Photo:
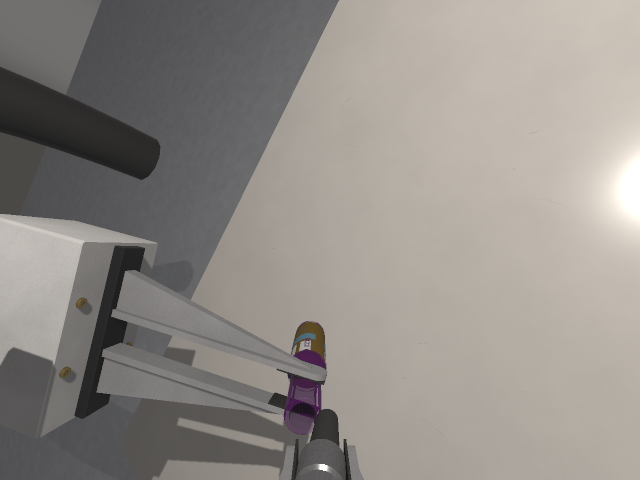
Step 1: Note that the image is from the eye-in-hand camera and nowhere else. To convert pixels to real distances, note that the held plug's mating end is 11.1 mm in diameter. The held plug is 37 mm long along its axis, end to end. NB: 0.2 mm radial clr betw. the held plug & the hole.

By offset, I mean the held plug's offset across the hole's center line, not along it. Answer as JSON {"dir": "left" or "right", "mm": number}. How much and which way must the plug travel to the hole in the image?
{"dir": "left", "mm": 10}

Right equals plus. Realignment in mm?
-10 mm

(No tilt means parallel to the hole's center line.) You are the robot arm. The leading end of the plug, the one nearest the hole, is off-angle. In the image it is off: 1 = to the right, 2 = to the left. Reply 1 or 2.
1

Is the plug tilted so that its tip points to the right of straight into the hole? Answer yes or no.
yes

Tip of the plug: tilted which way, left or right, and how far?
5° to the right
